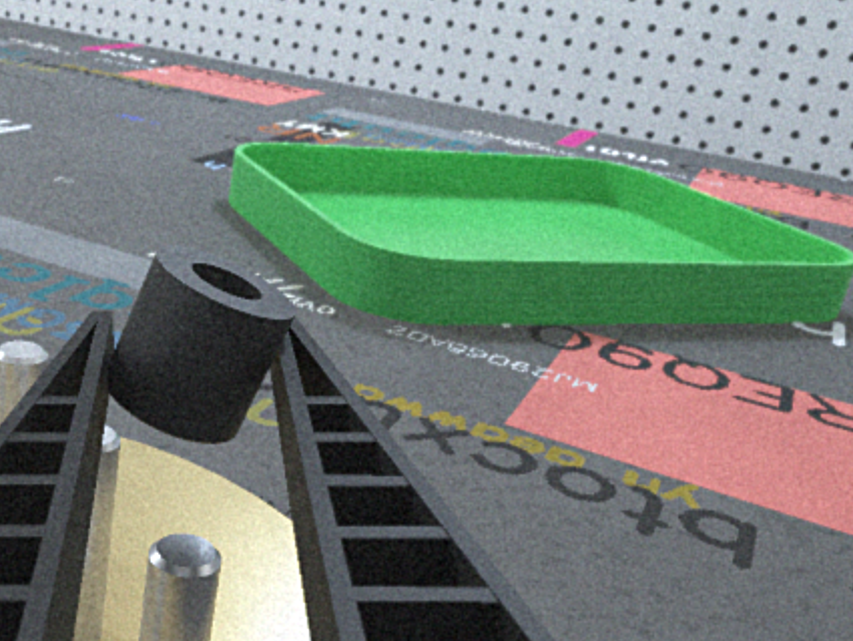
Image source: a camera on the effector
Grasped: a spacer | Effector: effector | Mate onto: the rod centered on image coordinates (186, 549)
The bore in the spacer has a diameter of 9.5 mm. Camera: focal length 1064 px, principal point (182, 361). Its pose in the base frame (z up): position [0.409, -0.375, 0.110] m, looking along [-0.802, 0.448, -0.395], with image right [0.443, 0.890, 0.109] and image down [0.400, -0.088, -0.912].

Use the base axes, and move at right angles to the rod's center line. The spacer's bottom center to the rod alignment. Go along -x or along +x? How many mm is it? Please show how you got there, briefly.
Move right ≈ 4.1 mm, along [0.50, 0.87, 0.00]
Move farther from the camera ≈ -13.9 mm, along [-0.87, 0.50, 0.00]
x: 4.1 × 0.5 + -13.9 × -0.87 = 14.1 mm
Answer: +x, 14.1 mm
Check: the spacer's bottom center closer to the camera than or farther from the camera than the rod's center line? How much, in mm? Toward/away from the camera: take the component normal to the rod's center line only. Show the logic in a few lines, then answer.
Bottom at (170, 404), rod at (186, 549)
Gap along the axis ≈ 12.4 mm
Pushed straight on, it lands at (160, 488)
Its miss has a component of 58.0 px farther from the camera
Scale that way ≈ 4.18 px/mm
Offset = 58.0 / 4.18 = 13.9 mm
Answer: farther, 13.9 mm
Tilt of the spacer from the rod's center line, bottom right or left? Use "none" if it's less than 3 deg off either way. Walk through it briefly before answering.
Bottom at (170, 404)
10 mm back along its center line: (201, 336)
If it were straight, that would be at (178, 331)
The difference has a component of 22.8 px right
At about 8.03 px/mm, that's 22.8 / 8.03 = 2.8 mm
Its tail end leans asin(2.8 / 10) = 16° that way, so its bottom points left
Answer: left
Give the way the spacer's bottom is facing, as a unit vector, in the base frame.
[-0.11, -0.26, -0.96]
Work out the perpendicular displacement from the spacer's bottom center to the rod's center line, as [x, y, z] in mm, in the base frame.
[14.1, -3.3, 0.0]
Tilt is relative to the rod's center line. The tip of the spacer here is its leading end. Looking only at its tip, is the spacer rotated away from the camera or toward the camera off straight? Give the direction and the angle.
Toward the camera, 2°
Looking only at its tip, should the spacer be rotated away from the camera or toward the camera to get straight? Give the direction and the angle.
Away from the camera, 2°
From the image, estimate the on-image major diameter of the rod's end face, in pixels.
60 px
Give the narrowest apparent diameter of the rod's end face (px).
33 px
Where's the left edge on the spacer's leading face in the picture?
(103, 376)
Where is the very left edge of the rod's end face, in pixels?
(156, 546)
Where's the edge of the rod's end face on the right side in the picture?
(215, 553)
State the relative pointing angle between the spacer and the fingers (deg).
91 deg
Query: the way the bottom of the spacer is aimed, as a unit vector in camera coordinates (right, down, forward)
[-0.39, 0.85, 0.35]
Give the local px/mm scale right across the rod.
8.3
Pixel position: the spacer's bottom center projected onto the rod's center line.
(197, 459)
